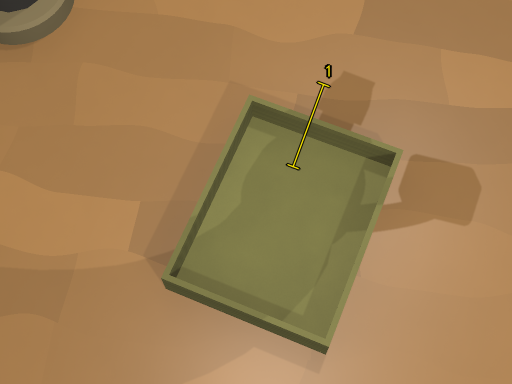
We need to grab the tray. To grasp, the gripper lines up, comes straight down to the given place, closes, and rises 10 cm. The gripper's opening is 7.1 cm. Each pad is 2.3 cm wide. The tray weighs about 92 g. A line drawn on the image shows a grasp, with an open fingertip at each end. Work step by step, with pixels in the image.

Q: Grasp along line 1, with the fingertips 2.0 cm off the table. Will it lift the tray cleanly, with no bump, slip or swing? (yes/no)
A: Open fingertips: [293, 166] and [323, 84]
Way in: clear.
The fingers overlap it by 0.6 cm from their tips.
Width at the pads: 0.4 cm
Once gripped, the pads press on it head-on.
Weight: about 92 g
Center of mass: [285, 221], 7.3 cm horizontally from the middle of where it's gripped
The pads can hold that.
Answer: yes
